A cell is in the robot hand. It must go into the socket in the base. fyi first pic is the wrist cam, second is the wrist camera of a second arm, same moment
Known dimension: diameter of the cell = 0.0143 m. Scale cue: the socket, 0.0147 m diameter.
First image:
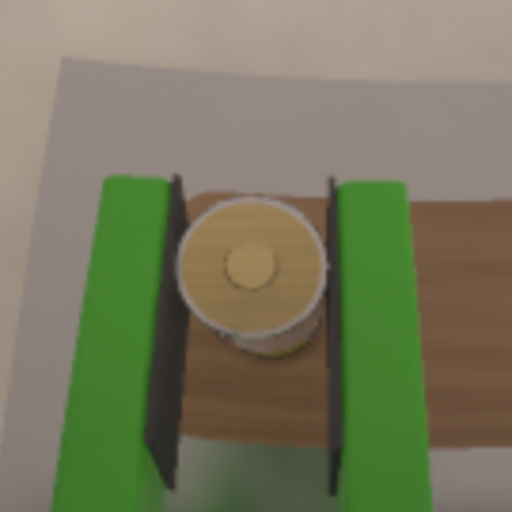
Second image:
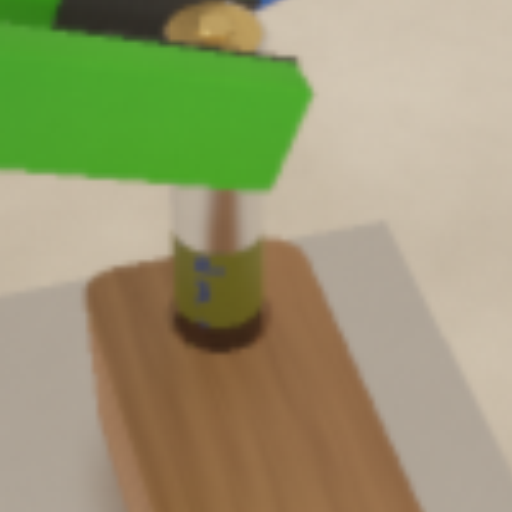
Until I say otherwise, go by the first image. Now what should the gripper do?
It's lined up and straight, so slide it straight in.
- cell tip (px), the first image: [269, 308]
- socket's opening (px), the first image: [270, 310]
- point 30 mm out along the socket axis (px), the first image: [262, 291]
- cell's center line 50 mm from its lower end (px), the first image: [251, 266]
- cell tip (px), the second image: [219, 296]
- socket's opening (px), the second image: [219, 314]
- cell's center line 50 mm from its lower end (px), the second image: [214, 31]
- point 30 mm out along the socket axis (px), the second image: [217, 171]
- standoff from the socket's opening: 4.0 mm
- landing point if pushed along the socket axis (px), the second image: [219, 314]
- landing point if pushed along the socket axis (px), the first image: [270, 310]
